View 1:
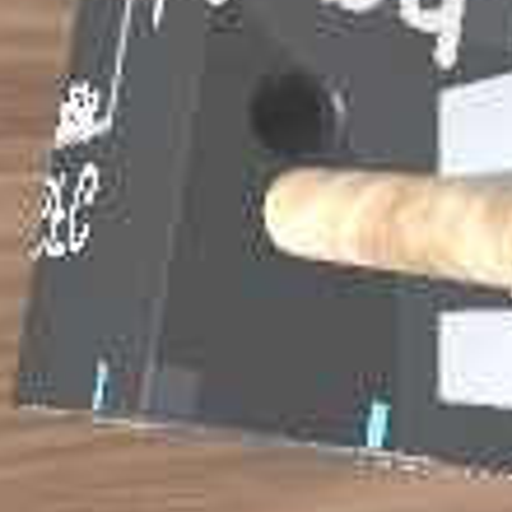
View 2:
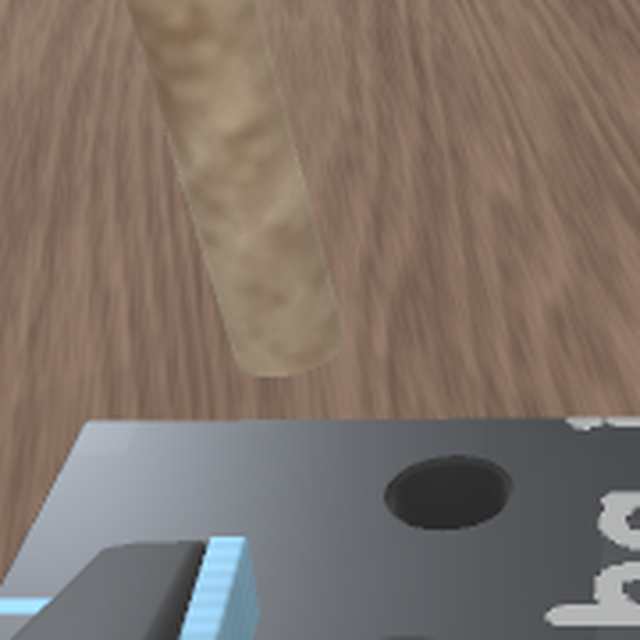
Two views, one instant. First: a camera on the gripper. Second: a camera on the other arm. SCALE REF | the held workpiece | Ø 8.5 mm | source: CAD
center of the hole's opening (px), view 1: (297, 114)
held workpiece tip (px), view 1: (305, 212)
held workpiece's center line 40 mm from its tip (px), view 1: (508, 233)
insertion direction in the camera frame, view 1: [-0.52, 0.00, 0.86]
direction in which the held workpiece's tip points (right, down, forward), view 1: [-0.52, -0.11, 0.85]
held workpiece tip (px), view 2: (290, 347)
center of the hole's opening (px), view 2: (449, 492)
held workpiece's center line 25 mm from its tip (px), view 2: (203, 44)
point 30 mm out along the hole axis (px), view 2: (414, 144)
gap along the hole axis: 12.1 mm
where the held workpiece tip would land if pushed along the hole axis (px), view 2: (310, 475)
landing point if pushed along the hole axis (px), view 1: (257, 220)
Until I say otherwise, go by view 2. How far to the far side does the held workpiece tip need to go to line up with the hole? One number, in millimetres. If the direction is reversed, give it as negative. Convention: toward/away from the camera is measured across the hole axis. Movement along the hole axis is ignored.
-4.8
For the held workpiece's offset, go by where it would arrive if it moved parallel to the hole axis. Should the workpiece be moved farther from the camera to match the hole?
No
